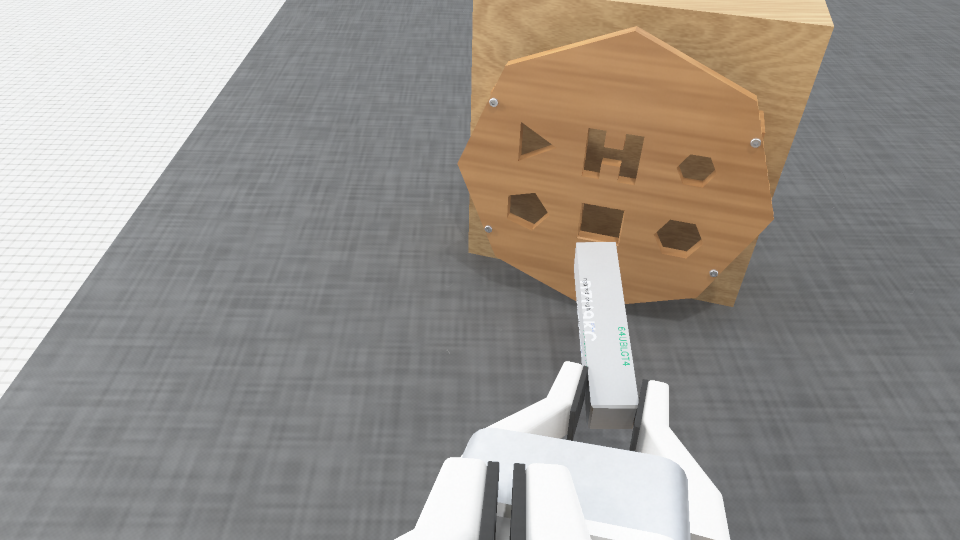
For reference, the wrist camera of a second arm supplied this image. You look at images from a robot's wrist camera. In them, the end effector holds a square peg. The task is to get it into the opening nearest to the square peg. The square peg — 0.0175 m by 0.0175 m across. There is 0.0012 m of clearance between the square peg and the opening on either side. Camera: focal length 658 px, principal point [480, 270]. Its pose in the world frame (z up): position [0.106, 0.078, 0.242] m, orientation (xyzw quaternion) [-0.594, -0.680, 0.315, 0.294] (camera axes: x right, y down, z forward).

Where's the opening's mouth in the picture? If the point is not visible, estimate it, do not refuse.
[600, 224]
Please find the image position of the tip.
[594, 254]
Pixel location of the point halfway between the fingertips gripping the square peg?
[612, 389]
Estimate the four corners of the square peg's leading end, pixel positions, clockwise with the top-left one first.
[577, 242], [613, 242], [609, 265], [575, 265]
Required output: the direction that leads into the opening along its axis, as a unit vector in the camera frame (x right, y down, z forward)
[0.29, -0.60, 0.75]
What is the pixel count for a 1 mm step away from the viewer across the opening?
1.7
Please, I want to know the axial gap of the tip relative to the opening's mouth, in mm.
28.4 mm
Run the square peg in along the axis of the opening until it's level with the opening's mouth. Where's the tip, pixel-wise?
[603, 220]
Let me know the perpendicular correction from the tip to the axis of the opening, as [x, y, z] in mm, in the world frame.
[-0.2, -1.1, -2.7]
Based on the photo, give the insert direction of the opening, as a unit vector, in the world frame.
[-0.99, 0.17, 0.00]
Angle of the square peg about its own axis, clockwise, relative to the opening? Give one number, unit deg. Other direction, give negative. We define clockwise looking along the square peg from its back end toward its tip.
-2
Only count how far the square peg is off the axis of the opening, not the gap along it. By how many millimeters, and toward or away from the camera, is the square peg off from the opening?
2.8 mm toward the camera.
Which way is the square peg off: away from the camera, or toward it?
toward
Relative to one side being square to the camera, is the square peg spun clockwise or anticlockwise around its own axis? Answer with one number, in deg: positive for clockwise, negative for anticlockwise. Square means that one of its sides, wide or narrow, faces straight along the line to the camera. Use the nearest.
9
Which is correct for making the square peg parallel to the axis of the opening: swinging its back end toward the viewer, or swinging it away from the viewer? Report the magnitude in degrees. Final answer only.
Toward, 9 degrees
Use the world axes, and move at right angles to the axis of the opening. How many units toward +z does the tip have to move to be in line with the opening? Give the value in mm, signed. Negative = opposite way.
-2.7
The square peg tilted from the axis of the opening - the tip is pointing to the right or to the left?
Left
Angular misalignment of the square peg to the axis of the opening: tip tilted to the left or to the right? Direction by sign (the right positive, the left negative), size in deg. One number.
-16
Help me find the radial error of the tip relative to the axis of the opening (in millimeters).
2.9 mm
